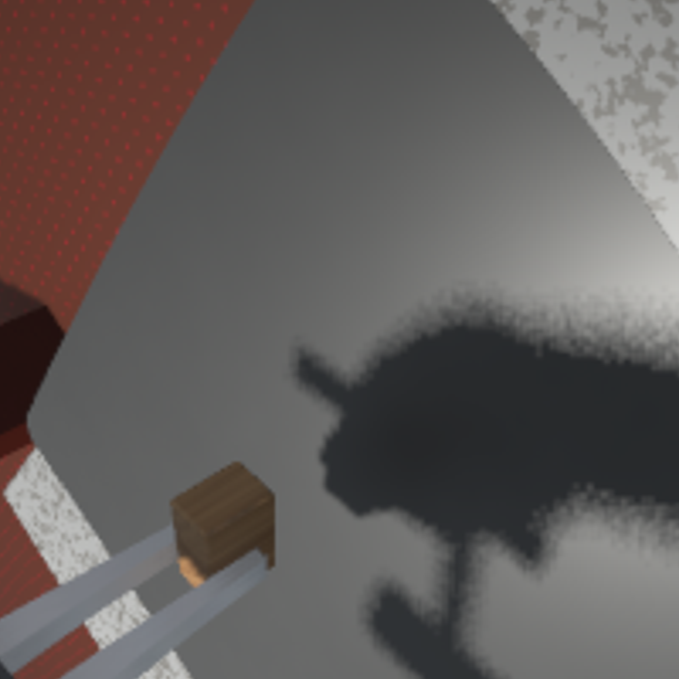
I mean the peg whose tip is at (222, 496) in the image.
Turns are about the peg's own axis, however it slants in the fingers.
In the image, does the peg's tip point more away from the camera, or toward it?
Toward
